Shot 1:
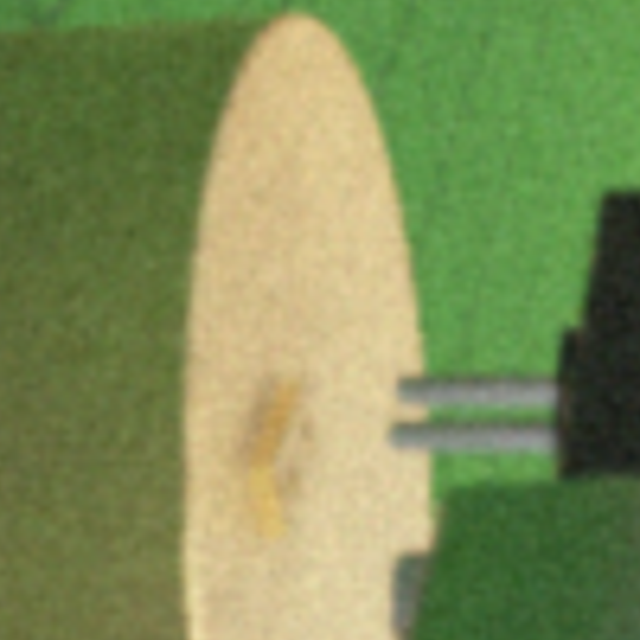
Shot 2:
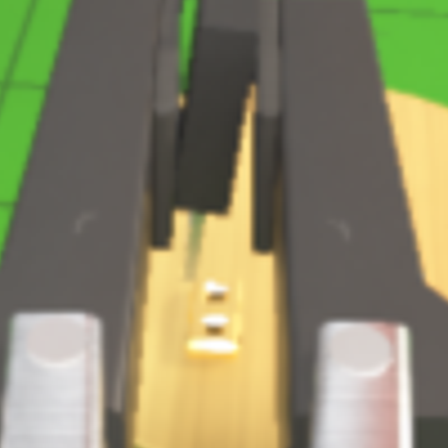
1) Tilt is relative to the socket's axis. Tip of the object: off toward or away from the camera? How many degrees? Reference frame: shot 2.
Toward, 3°

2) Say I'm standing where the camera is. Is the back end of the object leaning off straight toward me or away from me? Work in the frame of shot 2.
Away

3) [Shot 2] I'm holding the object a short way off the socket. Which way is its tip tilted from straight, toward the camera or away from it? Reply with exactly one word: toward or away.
toward

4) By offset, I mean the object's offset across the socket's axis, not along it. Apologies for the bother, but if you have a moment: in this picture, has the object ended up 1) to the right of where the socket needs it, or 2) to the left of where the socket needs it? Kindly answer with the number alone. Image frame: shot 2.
2

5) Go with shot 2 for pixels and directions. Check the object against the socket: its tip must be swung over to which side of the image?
Right

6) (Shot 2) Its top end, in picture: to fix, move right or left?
left

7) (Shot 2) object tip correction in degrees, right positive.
6
